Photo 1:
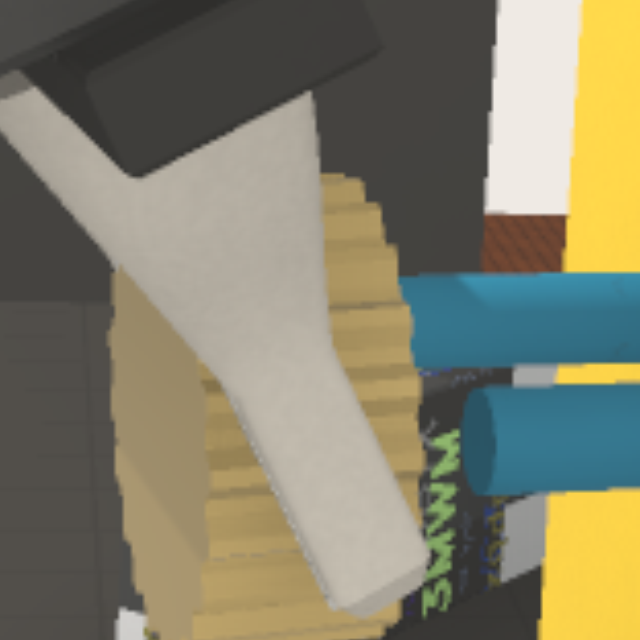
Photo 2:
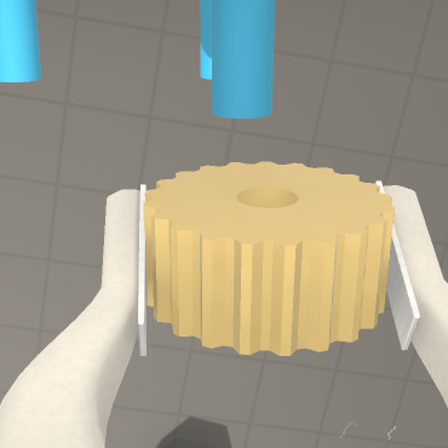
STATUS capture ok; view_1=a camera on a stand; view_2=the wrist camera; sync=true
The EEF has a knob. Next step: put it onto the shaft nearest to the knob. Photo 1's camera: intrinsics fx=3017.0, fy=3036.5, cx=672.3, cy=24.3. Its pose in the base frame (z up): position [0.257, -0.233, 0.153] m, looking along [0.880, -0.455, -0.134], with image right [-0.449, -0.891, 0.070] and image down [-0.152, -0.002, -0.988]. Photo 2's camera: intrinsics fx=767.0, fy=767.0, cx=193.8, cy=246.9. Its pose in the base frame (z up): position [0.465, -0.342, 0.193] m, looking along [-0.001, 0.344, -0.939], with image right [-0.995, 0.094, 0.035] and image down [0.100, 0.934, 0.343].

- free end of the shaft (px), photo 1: (478, 441)
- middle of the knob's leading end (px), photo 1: (356, 403)
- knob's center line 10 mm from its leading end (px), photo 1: (220, 415)
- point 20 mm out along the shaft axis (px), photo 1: (215, 451)
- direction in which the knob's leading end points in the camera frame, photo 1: [0.93, -0.04, 0.37]
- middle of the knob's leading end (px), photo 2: (267, 197)
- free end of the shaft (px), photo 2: (241, 112)
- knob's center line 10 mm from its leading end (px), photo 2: (265, 265)
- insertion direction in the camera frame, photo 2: [-0.01, -0.94, -0.34]
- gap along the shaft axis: 11 mm
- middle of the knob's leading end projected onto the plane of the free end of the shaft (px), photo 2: (269, 118)
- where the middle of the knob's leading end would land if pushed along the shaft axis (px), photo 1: (495, 399)

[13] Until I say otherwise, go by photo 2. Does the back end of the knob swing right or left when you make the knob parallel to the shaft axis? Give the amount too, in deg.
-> 0 degrees

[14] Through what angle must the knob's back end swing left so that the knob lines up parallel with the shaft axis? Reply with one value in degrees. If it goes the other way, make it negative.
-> 0

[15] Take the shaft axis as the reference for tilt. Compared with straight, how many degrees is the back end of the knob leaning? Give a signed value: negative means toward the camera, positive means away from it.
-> +3°

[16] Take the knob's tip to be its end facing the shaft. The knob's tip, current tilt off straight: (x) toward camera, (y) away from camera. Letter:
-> x

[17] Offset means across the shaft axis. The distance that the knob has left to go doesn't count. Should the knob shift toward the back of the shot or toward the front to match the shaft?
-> Toward the back

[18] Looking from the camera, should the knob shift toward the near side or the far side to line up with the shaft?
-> Far side

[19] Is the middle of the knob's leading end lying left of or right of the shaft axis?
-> right

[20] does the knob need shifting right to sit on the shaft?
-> no

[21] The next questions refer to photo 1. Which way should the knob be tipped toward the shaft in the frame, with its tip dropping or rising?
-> dropping

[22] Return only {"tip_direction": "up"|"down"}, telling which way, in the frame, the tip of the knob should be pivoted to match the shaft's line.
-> {"tip_direction": "down"}
